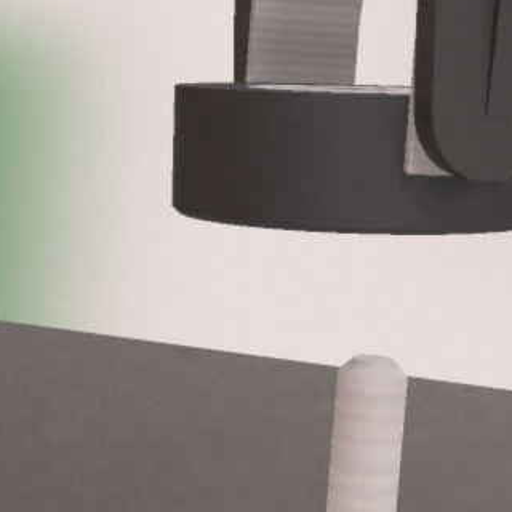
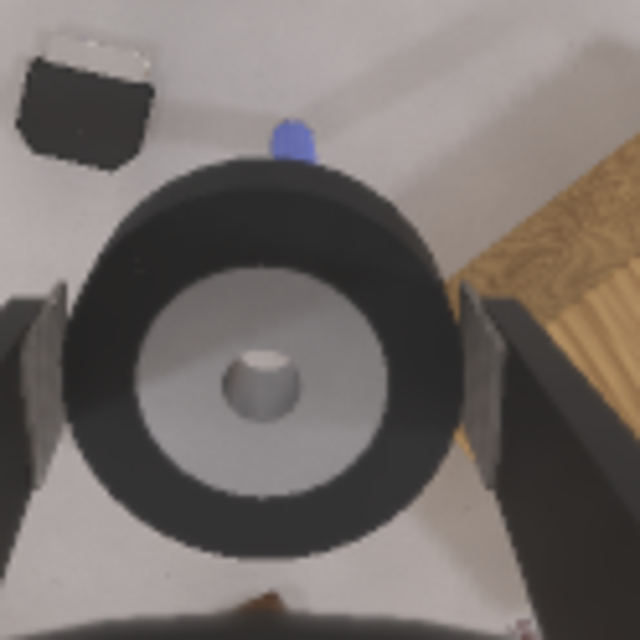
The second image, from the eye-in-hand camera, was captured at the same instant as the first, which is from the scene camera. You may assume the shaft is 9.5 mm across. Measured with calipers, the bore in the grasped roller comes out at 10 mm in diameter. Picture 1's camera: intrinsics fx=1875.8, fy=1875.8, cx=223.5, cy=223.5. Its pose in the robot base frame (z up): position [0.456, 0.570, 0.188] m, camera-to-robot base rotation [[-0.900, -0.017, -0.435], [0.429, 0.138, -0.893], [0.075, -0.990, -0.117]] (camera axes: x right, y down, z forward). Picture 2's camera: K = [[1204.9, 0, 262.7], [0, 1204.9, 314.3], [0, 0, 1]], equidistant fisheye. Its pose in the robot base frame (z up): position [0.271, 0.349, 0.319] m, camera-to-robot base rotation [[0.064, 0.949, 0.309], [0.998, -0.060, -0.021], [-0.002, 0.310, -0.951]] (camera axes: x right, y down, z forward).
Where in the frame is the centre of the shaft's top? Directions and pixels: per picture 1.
(374,358)
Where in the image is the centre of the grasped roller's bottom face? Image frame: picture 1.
(357,215)
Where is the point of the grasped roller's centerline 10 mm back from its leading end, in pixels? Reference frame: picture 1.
(360,143)
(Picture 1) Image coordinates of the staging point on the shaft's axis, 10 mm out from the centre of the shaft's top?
(380,286)
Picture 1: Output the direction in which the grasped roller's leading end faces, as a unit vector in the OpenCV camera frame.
[-0.03, 0.99, 0.10]
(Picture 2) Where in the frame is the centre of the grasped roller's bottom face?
(266,336)
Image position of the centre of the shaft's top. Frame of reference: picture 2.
(311,291)
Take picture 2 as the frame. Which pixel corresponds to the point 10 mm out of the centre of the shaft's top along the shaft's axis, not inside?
(313,311)
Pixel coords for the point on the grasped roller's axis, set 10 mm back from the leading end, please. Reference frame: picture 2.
(263,364)
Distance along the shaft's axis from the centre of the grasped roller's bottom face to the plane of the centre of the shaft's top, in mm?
19 mm
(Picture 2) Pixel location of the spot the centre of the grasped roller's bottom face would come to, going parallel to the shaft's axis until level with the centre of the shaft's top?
(266,296)
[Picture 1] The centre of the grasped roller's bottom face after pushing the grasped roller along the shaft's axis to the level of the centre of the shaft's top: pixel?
(346,348)
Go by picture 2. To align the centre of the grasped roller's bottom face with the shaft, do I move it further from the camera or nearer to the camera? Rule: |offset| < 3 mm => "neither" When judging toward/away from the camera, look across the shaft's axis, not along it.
neither
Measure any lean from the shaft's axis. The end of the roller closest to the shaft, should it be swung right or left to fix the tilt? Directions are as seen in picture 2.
It should be swung left.
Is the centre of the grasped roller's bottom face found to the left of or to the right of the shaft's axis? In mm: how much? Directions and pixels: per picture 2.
7 mm left
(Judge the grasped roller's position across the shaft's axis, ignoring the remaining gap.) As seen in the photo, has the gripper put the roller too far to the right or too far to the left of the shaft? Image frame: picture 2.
It has put it too far to the left.
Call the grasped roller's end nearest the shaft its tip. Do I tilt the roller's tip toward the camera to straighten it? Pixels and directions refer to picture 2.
No.
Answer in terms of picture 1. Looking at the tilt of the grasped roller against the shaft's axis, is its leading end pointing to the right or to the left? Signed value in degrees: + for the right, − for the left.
+3
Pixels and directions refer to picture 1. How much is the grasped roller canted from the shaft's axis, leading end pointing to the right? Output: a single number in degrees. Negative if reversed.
+3
